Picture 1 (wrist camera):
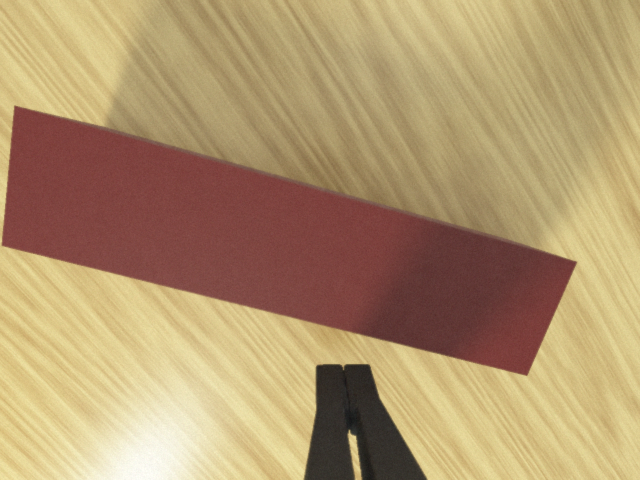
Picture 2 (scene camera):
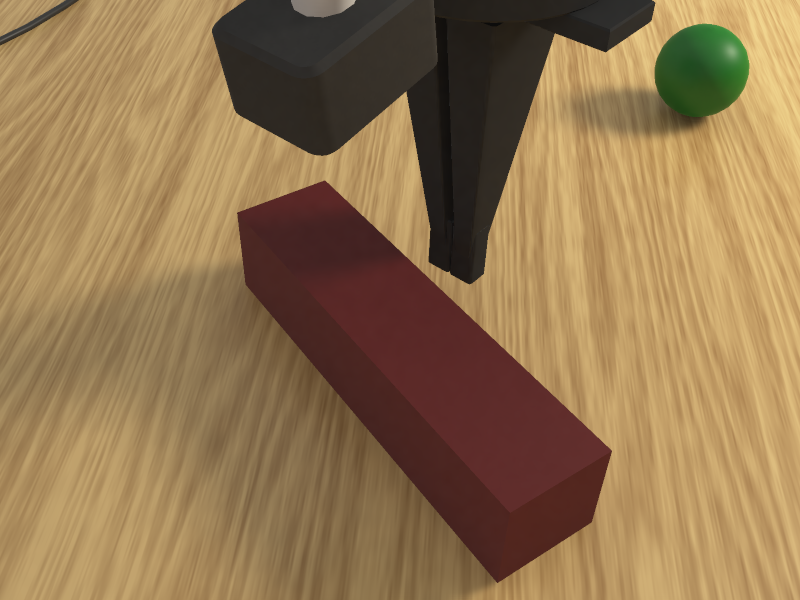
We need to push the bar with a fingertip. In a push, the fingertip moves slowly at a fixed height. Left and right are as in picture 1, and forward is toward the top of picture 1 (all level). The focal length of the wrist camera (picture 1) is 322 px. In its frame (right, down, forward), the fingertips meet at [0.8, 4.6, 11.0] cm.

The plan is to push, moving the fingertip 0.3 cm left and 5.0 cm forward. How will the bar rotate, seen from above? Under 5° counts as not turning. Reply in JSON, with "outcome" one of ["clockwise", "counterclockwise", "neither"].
{"outcome": "counterclockwise"}

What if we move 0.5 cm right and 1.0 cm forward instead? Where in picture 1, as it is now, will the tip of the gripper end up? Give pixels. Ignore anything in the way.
[359, 348]

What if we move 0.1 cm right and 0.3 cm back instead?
[344, 382]

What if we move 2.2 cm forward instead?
[343, 315]

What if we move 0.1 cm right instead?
[345, 374]
